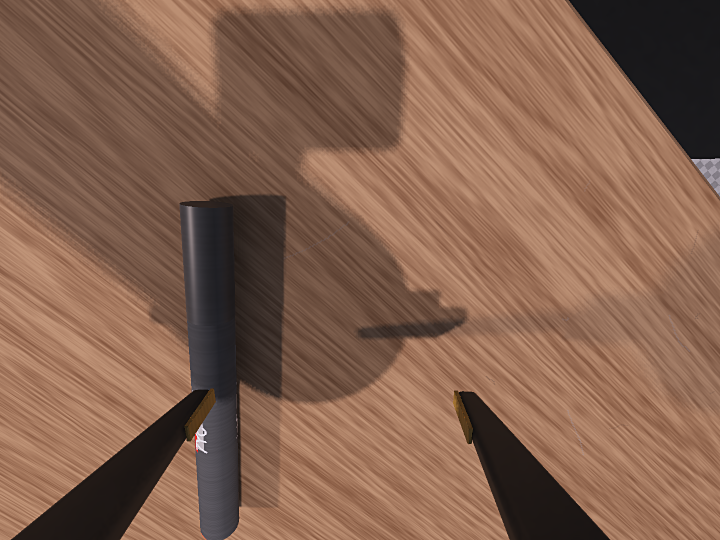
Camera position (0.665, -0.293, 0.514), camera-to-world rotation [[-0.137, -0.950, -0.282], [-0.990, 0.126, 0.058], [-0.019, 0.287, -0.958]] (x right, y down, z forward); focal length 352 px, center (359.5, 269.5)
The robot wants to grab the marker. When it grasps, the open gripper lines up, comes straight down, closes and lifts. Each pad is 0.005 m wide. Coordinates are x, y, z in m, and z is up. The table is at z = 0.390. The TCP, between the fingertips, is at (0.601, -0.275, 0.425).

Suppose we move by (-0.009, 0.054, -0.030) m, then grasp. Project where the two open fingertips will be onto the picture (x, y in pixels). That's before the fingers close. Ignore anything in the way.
(118, 382) and (297, 383)

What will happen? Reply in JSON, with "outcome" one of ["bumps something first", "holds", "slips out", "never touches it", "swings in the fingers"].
{"outcome": "holds"}

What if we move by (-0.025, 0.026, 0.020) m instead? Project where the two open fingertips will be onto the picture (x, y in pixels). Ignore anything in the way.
(112, 533) and (377, 537)

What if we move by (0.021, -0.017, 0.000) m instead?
(254, 324) and (509, 325)
